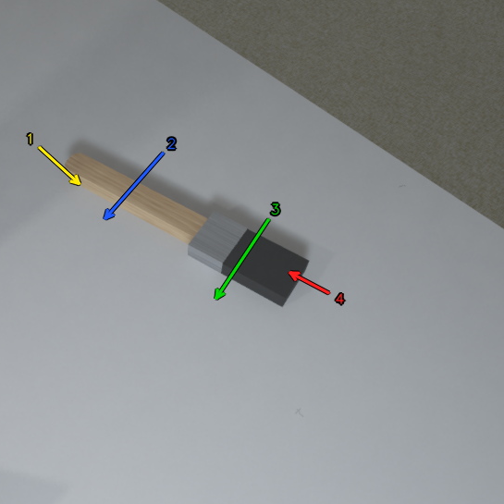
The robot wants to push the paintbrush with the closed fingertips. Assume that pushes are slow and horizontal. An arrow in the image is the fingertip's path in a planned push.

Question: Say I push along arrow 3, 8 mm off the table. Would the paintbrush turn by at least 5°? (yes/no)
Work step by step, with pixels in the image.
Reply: The push goes from (268, 219) to (216, 297).
In the image, it goes mostly down.
The center of mass is at (190, 227).
The push's line passes right of the center of mass.
Pushing down, right of the center of mass, turns it clockwise.
Answer: yes
